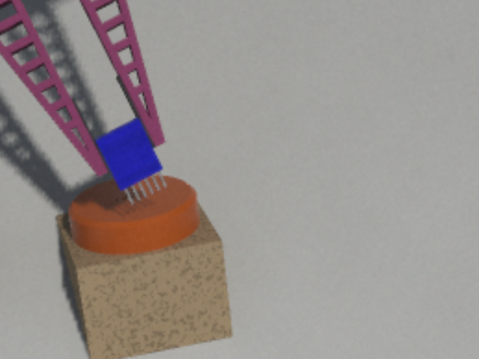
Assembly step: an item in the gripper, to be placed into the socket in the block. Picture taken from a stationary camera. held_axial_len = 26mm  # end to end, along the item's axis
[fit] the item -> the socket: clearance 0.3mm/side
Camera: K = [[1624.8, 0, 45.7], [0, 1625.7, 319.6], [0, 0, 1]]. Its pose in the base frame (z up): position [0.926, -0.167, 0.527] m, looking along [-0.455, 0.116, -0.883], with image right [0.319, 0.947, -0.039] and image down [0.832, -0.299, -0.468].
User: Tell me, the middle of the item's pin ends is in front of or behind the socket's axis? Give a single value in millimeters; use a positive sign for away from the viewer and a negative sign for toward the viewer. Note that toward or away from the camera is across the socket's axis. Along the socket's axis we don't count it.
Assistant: -31
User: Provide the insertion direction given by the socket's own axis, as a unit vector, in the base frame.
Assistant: [0.59, -0.07, -0.80]
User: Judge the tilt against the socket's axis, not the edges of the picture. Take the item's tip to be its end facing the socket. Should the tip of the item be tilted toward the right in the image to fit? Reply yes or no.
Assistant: no
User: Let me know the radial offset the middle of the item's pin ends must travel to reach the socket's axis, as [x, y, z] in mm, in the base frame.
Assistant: [-24.9, 2.4, -18.5]
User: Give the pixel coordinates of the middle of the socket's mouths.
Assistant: [134, 196]
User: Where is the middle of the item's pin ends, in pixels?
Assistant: [149, 195]
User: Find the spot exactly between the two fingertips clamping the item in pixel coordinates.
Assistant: [131, 159]
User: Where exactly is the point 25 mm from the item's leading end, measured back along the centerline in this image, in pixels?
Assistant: [118, 131]
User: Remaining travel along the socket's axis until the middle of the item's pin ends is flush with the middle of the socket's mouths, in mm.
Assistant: 12 mm
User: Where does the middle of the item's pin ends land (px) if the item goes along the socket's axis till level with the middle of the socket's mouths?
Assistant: [153, 227]
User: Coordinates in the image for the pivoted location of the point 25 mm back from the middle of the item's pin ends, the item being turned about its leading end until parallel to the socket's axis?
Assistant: [140, 126]
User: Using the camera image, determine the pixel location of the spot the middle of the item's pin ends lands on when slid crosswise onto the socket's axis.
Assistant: [130, 165]
